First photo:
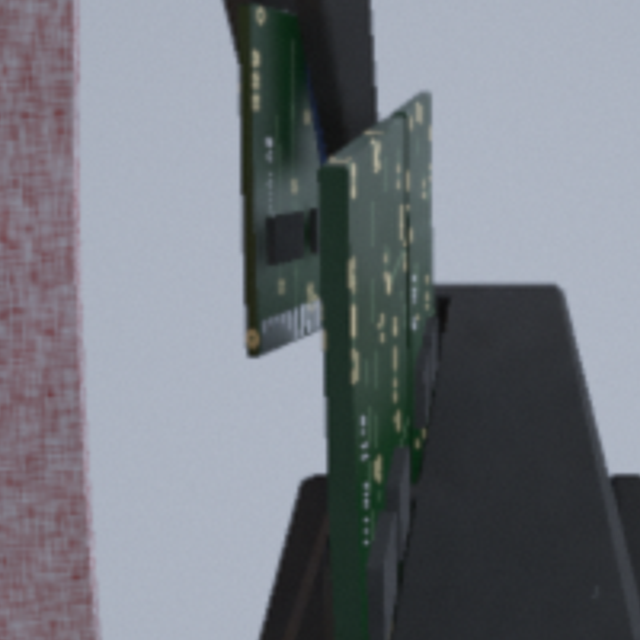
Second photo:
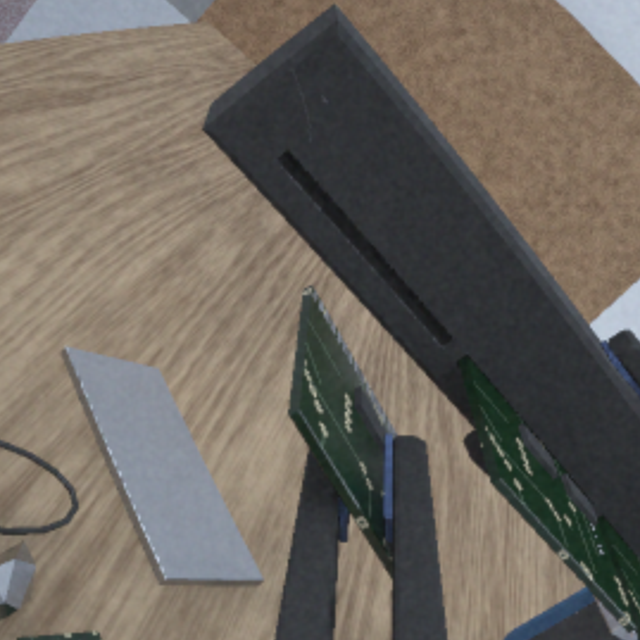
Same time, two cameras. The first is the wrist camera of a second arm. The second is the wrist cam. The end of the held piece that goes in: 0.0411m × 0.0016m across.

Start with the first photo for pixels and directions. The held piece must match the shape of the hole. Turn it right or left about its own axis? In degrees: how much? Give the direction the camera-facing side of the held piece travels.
right, 12°
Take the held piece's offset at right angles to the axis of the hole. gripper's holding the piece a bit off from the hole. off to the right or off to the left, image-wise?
to the left
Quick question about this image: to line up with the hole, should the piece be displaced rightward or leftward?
It should be displaced rightward.
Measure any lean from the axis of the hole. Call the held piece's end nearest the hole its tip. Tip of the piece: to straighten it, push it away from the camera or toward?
Away
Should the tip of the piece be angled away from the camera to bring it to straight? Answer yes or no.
yes
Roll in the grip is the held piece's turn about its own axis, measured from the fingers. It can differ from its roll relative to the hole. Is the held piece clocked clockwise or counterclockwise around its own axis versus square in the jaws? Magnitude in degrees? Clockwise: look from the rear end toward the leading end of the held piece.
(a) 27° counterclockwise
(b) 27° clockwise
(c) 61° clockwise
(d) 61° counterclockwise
a
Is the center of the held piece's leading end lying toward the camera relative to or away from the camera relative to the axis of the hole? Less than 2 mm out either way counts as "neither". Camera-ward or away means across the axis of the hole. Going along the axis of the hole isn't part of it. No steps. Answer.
toward
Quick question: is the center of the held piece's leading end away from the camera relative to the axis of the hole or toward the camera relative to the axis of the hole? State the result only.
toward
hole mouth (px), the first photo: (437, 324)
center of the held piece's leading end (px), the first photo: (314, 330)
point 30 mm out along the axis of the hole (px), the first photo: (435, 106)
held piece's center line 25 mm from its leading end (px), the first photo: (310, 131)
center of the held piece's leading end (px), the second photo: (367, 390)
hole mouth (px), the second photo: (369, 253)
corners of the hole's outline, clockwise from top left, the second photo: (276, 160), (287, 150), (453, 340), (442, 347)
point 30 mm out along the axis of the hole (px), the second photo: (383, 348)
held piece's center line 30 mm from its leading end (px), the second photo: (369, 495)
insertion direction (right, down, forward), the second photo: [-0.07, -0.54, 0.84]
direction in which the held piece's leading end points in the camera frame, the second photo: [-0.02, -0.49, 0.87]
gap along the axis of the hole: 3 mm
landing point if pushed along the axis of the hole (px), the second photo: (365, 380)
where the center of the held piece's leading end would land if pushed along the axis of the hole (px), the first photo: (315, 355)
